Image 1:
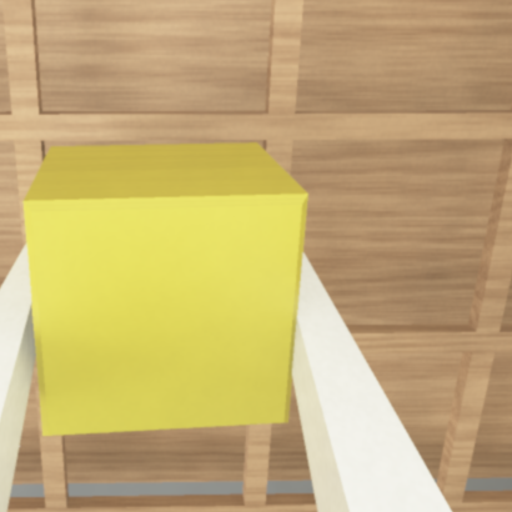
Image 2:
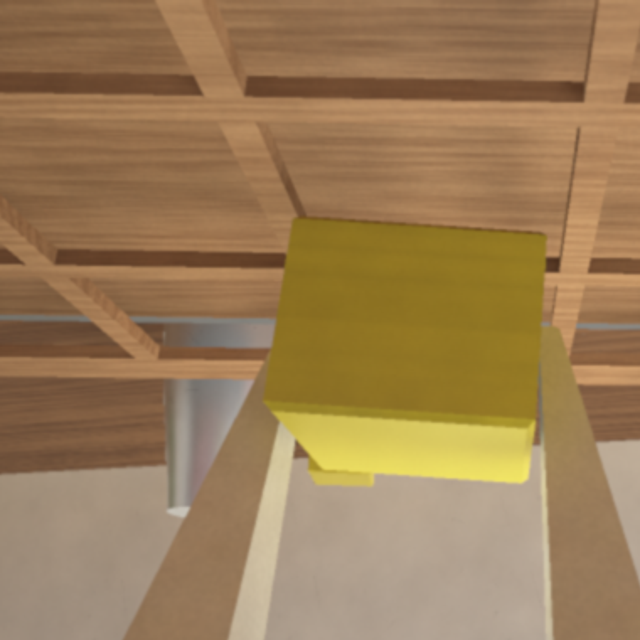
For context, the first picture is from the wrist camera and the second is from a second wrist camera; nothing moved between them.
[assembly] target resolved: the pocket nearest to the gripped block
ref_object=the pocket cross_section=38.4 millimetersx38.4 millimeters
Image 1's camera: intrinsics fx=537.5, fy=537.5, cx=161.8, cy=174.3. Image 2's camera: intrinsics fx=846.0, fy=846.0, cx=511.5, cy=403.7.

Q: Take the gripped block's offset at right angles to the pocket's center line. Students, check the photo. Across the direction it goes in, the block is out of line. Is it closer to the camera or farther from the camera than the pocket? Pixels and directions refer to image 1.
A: Closer
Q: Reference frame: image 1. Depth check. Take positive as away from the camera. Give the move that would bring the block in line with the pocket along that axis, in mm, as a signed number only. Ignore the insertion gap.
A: +4.9
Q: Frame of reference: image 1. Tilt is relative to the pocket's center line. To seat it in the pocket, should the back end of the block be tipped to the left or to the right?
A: left
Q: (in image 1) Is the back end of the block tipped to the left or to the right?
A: right
